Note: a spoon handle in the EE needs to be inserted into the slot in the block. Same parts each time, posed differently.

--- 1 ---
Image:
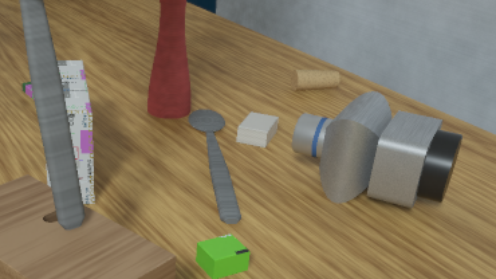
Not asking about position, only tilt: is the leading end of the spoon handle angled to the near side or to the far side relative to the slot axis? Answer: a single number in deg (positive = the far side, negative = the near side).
-8
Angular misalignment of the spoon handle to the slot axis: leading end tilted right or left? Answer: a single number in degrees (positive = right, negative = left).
7
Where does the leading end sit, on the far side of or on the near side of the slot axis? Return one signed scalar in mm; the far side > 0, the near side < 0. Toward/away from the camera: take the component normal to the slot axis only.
-11.4
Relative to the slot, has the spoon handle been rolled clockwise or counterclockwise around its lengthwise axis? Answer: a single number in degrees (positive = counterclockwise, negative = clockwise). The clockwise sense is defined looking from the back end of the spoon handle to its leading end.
-14
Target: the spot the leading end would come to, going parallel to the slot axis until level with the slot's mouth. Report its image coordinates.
(73, 228)
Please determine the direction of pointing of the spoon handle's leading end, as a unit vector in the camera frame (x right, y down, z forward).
[0.11, 0.91, 0.40]

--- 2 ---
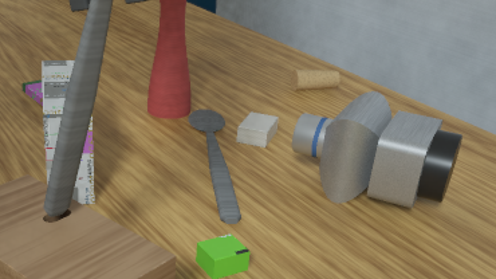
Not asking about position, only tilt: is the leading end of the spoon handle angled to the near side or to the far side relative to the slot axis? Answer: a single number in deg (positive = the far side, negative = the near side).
14
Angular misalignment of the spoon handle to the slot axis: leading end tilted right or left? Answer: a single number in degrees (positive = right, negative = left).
-11
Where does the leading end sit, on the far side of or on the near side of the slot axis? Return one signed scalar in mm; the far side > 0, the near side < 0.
-2.5
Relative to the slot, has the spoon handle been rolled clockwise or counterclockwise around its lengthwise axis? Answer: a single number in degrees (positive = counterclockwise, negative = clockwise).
-10
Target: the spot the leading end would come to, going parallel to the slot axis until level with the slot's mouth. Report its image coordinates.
(55, 218)
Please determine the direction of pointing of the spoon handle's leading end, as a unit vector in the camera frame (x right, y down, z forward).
[-0.26, 0.71, 0.66]

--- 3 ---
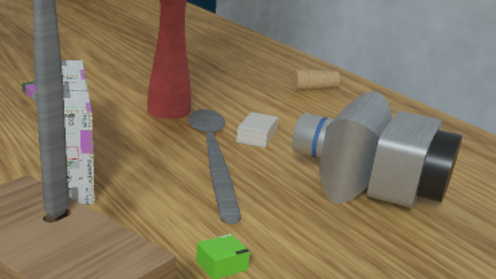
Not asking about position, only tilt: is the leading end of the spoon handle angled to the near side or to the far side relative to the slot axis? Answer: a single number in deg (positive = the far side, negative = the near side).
0
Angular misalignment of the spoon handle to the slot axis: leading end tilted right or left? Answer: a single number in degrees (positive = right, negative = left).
0
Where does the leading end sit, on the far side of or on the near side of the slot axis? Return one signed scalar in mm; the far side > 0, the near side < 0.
0.0
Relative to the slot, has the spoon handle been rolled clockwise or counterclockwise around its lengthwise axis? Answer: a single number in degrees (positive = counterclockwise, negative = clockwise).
0
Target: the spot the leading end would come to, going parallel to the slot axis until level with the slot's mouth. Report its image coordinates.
(57, 215)
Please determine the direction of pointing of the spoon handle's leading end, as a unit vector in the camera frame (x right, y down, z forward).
[-0.03, 0.86, 0.51]

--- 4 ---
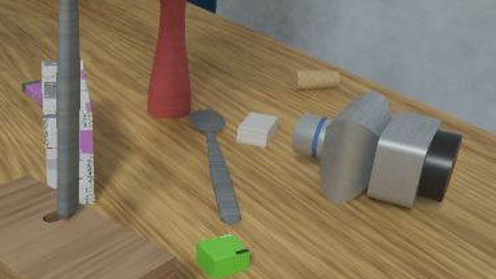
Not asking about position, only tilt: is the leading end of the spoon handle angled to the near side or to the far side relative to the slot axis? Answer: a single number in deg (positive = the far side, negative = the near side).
-3
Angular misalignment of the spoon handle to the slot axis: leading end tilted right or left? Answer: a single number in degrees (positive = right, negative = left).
-3
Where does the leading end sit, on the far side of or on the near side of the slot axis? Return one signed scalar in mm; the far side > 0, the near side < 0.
-3.1
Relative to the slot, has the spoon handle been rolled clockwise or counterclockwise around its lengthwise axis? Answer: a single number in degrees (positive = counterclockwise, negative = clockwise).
16
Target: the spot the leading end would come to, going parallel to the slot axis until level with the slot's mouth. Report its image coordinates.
(68, 218)
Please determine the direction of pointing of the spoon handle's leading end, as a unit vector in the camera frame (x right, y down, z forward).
[-0.07, 0.89, 0.45]

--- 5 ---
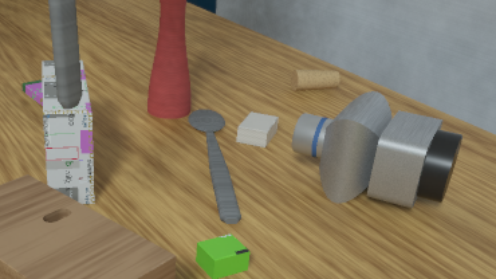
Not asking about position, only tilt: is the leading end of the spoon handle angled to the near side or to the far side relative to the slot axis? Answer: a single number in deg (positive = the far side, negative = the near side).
-1
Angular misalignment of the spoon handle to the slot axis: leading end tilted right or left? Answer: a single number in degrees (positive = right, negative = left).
2
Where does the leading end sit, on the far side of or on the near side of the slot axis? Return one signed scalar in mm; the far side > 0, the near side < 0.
5.9
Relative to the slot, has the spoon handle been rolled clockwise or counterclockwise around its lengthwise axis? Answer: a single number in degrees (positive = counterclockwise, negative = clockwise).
8
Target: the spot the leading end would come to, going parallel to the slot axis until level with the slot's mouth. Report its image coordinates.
(75, 207)
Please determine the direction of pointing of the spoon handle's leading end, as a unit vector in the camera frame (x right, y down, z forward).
[0.01, 0.86, 0.50]

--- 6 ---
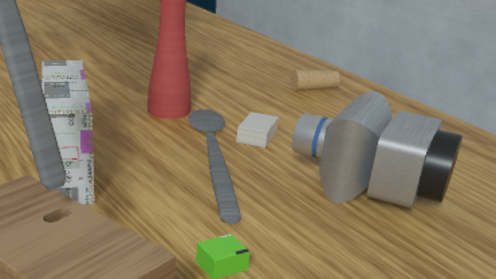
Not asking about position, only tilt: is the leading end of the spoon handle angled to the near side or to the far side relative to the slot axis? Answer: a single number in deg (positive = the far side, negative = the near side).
-15
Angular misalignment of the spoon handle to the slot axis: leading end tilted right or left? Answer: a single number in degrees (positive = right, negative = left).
12
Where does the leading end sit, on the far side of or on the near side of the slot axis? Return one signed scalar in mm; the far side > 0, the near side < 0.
-0.5
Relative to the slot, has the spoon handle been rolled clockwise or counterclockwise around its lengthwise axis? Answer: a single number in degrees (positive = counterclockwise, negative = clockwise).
-2
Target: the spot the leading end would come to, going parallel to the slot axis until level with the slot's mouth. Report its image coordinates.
(58, 215)
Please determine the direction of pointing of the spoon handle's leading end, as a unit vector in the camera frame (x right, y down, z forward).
[0.22, 0.93, 0.30]

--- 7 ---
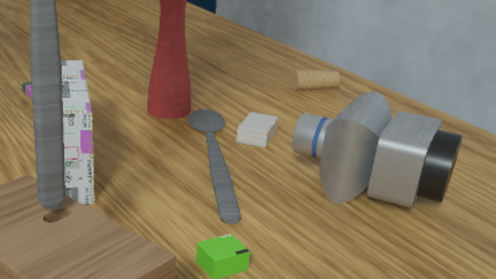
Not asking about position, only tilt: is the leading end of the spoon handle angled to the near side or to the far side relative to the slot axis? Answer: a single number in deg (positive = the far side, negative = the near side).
2
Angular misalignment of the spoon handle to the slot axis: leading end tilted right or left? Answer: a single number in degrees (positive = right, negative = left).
-1
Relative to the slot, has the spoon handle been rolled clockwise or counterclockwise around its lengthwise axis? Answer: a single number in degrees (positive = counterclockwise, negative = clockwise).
-18
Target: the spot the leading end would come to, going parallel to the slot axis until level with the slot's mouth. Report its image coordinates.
(52, 215)
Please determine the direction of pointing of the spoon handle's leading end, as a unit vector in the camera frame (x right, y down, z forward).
[-0.05, 0.84, 0.53]

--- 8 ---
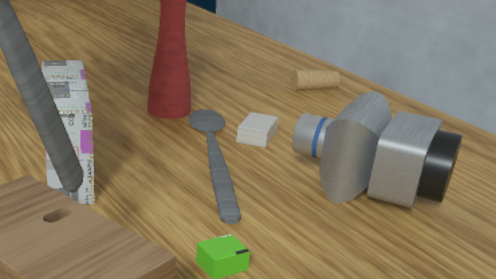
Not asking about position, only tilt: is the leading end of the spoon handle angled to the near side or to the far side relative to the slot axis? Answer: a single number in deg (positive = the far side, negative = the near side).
12
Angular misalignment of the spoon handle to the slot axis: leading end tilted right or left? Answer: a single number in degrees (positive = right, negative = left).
16
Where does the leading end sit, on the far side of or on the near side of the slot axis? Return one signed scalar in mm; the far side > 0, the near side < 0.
-4.5
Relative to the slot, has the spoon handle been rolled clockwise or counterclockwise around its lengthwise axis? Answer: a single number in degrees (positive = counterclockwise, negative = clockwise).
15
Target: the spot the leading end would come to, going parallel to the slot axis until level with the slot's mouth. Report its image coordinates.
(77, 219)
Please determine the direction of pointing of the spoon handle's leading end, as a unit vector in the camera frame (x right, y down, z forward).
[0.22, 0.69, 0.69]
